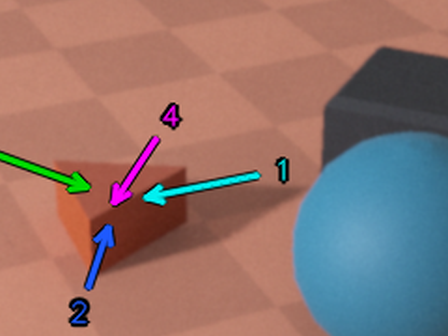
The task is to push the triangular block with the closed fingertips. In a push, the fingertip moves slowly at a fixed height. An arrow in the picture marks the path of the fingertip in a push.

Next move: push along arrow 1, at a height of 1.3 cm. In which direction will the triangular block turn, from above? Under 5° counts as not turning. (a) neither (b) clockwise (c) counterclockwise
a
